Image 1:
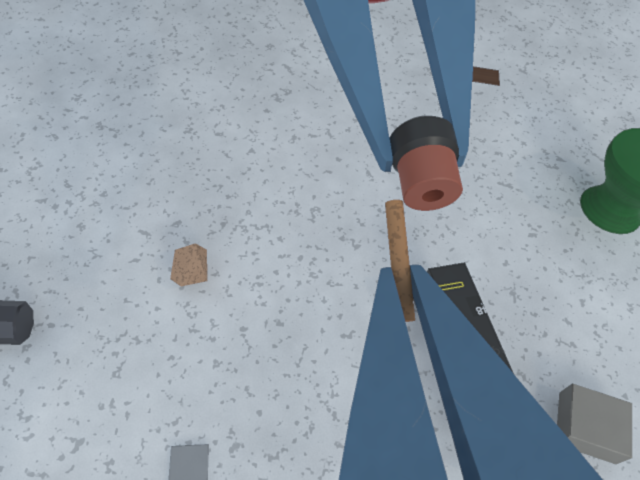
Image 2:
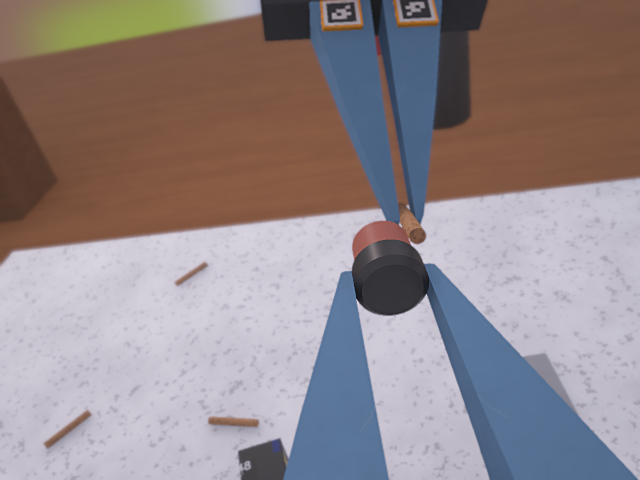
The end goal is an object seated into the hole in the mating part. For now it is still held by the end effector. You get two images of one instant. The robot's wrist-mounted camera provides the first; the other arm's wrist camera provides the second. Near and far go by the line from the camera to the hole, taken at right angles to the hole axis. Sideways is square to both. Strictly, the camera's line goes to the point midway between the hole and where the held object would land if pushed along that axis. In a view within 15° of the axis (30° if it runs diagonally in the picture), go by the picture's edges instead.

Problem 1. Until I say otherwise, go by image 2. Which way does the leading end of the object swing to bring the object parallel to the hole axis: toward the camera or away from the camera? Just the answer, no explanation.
Away
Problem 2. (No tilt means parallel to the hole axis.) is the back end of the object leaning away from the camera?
yes
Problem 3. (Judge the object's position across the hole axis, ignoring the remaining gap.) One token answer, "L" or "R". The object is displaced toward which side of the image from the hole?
R
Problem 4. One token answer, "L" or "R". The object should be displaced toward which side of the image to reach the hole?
L
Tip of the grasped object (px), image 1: (393, 202)
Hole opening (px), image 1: (432, 195)
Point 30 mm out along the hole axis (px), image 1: (451, 287)
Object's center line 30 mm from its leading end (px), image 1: (403, 302)
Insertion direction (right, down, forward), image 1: [-0.07, -0.88, 0.47]
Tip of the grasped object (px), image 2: (417, 236)
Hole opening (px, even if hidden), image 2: (380, 245)
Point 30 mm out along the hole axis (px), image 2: (368, 201)
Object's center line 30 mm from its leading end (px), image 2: (402, 212)
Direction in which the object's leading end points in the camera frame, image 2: [0.00, 0.30, -0.95]
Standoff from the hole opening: 1.8 mm
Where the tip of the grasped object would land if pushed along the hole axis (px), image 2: (419, 239)
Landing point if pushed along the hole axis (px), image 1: (393, 197)
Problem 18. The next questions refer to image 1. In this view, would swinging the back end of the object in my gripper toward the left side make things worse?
Yes
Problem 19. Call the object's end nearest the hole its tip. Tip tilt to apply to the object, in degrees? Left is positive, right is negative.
+4°
